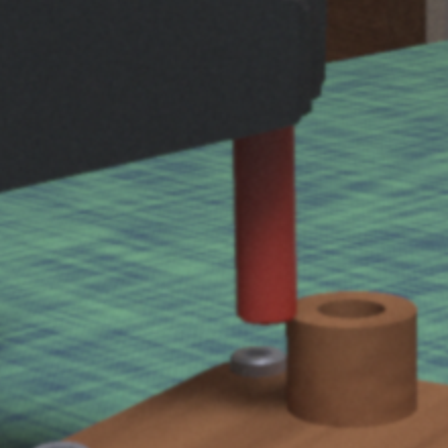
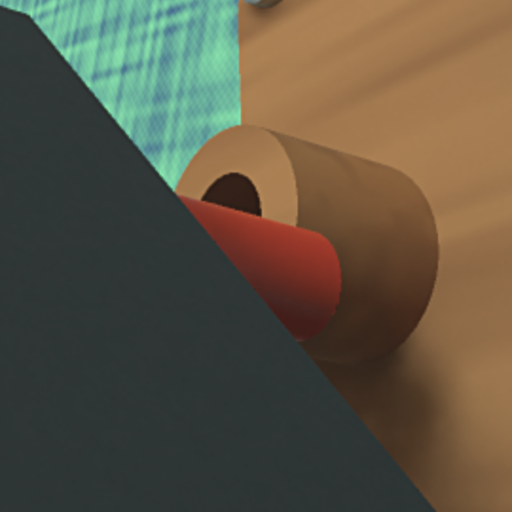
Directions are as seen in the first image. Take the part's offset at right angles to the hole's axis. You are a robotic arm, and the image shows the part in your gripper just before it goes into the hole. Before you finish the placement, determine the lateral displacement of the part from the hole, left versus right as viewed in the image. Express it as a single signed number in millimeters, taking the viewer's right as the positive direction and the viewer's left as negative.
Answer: -9.7 mm
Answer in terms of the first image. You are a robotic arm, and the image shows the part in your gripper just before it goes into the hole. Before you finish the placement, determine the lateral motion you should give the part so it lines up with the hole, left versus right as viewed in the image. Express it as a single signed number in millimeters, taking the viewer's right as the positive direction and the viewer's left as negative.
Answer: +9.7 mm
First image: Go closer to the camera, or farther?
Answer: Farther.
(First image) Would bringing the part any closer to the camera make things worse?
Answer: Yes
